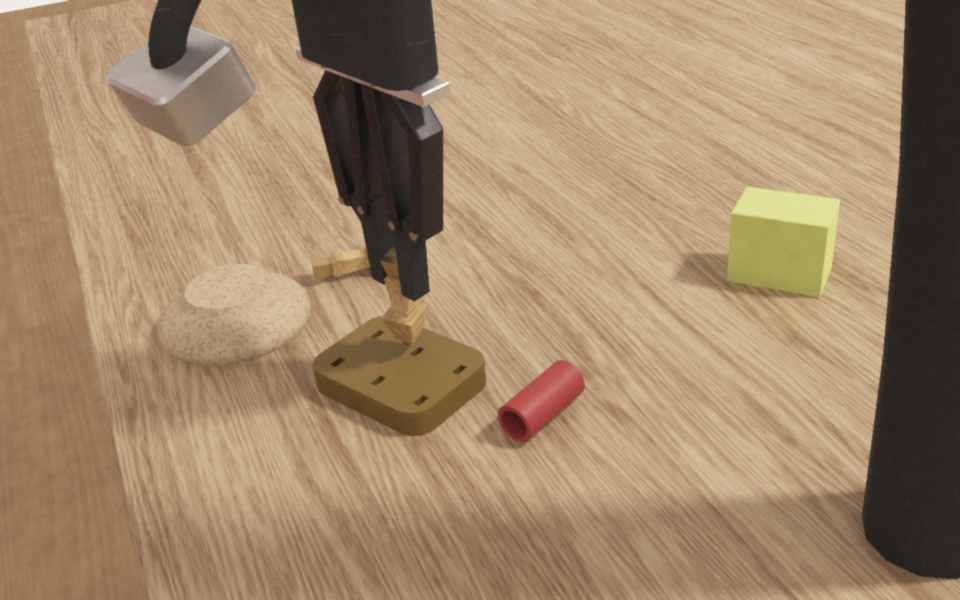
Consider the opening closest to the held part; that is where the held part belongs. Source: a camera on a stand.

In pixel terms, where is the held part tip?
[409, 343]
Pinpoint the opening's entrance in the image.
[416, 351]
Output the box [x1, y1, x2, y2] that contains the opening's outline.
[409, 346, 424, 356]
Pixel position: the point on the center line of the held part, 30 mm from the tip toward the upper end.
[403, 298]
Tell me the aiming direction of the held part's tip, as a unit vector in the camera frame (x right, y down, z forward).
[0.07, 0.79, 0.61]
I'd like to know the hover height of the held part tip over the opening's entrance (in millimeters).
3.2 mm
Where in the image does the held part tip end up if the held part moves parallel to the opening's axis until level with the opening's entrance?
[410, 348]
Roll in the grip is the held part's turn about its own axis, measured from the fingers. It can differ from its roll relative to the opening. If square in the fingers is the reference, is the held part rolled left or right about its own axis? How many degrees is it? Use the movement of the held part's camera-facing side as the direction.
Unclear from this view: somewhere between 5.0° right and 34.0° right. A closer look or another angle would help.
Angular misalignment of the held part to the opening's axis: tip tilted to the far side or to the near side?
far side
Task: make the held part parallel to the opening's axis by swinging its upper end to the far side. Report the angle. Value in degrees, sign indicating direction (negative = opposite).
4.6
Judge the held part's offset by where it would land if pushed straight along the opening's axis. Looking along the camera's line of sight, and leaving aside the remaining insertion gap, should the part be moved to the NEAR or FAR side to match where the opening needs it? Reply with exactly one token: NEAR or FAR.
NEAR
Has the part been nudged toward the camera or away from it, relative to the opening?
Away from it
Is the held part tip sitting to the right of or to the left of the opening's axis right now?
left
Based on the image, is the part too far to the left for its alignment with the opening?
Yes
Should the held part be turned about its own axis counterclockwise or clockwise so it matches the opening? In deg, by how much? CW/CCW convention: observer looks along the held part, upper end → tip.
Can't tell exactly from this view: probably between 29.0° clockwise and 1.0° counterclockwise. A closer look or another angle would help.
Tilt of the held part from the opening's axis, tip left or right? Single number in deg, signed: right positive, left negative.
0.4
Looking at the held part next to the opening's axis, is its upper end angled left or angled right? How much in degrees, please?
left, 0.4°
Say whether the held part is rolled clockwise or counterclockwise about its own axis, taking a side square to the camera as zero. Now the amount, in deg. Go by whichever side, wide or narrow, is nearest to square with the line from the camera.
Unclear from this view: somewhere between 57.0° clockwise and 28.0° clockwise. A closer look or another angle would help.
